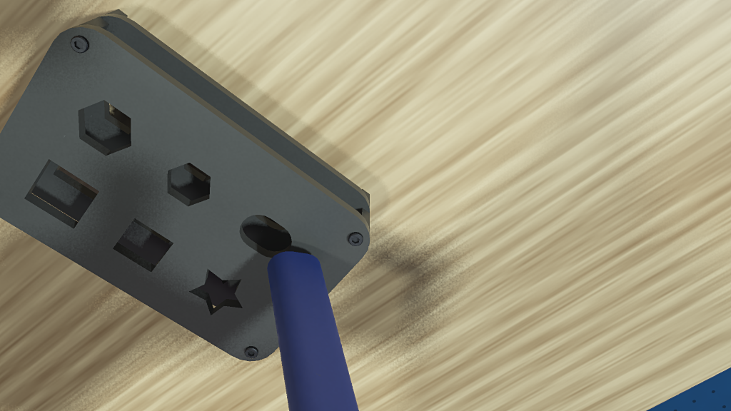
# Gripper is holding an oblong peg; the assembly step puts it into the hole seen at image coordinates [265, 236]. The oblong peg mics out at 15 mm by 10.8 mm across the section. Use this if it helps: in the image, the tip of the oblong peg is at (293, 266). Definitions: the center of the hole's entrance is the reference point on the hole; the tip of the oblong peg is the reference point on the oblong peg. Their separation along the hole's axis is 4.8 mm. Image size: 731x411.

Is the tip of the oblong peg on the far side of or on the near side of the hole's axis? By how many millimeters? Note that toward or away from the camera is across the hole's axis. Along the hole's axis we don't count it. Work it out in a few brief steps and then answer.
Leading end at (293, 266), hole at (265, 236)
Gap along the axis ≈ 4.8 mm
Pushed straight in, it lands at (295, 257)
Its miss has a component of 13.2 px to the far side
Scale that way ≈ 3.05 px/mm
Offset = 13.2 / 3.05 = 4.3 mm
=> 4.3 mm to the far side
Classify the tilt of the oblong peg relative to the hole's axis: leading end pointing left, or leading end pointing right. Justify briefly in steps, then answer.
Leading end at (293, 266)
30 mm back along its center line: (310, 347)
If it were straight, that would be at (279, 334)
The difference has a component of 33.9 px right
At about 4.23 px/mm, that's 33.9 / 4.23 = 8.0 mm
Its rear end leans asin(8.0 / 30) = 15° that way, so its leading end points left
=> left
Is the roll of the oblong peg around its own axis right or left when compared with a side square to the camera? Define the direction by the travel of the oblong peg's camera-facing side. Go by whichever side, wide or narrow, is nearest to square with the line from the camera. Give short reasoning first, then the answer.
Across its leading end, its midline runs from (269, 263) to (317, 269)
Square to the camera, that would run from (269, 271) to (318, 261)
So it's rolled about 26° right
=> right
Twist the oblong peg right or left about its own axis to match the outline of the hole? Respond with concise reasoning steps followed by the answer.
Across its leading end, its midline runs from (269, 263) to (317, 269)
Matched to the hole, that would run from (273, 257) to (313, 275)
So it's rolled about 19° left
=> right
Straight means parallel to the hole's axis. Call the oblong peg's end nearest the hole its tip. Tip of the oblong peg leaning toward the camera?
Yes
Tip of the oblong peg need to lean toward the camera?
No
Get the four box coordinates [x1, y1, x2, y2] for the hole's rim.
[239, 214, 291, 257]
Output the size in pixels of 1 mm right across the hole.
3.6
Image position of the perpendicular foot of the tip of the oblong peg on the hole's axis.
(263, 245)
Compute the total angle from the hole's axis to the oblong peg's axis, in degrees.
16
